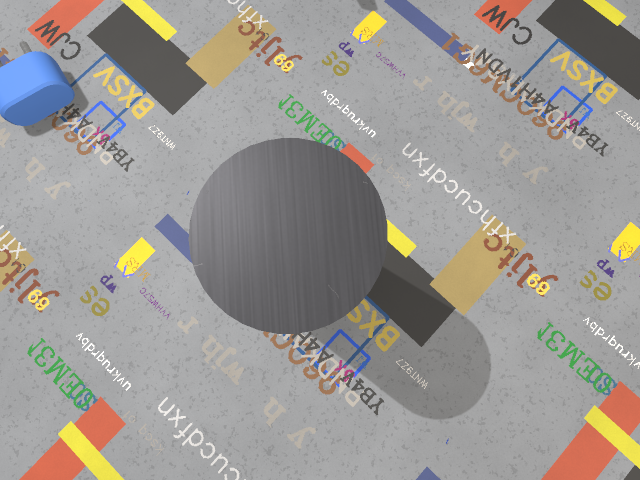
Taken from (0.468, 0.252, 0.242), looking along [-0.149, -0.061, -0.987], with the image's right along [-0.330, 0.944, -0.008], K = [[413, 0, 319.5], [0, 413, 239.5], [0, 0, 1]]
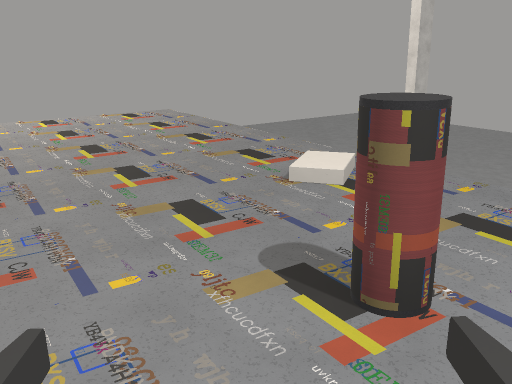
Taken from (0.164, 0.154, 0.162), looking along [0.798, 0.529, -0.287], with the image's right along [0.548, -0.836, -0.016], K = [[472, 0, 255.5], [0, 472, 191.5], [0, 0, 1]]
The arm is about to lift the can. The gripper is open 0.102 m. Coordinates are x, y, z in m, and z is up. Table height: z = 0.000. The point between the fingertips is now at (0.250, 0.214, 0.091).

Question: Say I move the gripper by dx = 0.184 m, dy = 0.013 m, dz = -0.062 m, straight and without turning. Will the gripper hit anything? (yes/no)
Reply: no

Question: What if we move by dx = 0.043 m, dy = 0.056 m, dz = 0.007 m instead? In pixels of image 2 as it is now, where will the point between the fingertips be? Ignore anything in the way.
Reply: (190, 224)

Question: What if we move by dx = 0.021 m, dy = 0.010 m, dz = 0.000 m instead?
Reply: (260, 295)

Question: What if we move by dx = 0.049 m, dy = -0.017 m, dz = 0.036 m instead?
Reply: (388, 171)
